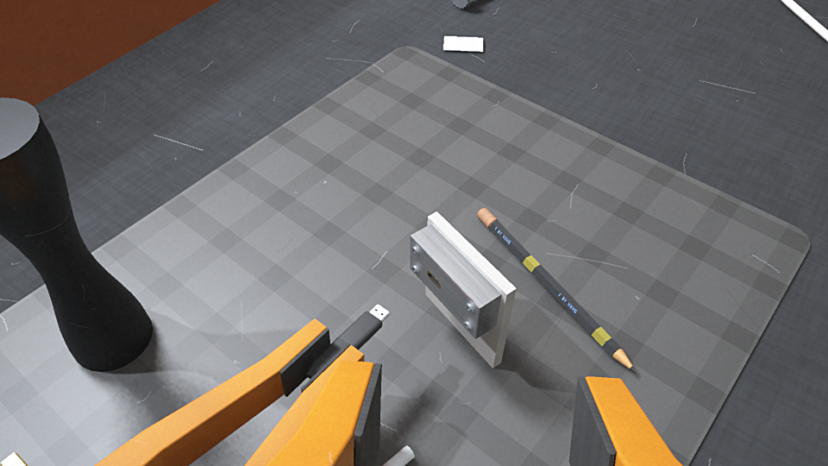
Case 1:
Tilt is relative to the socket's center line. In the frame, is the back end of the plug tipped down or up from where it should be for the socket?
down
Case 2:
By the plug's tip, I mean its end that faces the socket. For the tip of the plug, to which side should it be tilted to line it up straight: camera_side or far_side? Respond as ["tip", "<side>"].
["tip", "camera_side"]
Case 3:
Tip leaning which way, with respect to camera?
Away from the camera.
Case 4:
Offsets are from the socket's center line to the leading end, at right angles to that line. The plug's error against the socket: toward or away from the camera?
Away
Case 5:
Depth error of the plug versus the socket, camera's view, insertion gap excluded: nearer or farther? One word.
farther
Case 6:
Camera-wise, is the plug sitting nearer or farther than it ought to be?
farther
